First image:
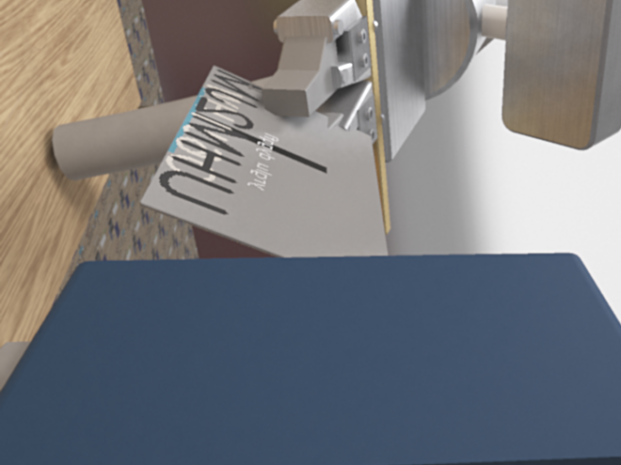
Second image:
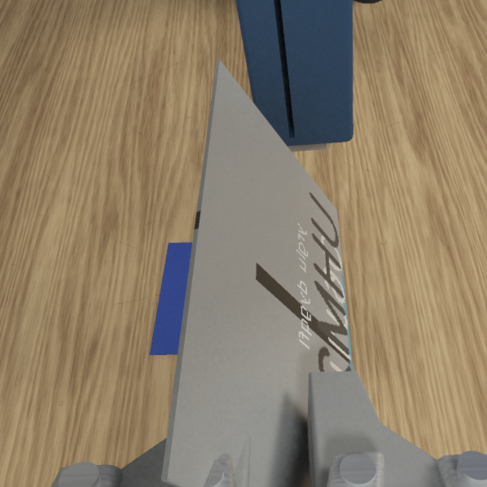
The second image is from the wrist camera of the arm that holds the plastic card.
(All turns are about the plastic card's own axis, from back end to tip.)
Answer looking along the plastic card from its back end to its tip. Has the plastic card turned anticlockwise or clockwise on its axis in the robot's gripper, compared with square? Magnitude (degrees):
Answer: Anticlockwise, 32°

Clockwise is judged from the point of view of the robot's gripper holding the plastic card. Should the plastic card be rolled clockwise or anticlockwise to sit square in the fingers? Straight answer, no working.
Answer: Clockwise

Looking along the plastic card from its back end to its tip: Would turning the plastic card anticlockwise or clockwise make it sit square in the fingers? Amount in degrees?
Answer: Clockwise, 32°

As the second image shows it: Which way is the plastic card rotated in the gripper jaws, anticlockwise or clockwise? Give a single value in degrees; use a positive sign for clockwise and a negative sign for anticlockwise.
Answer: -32
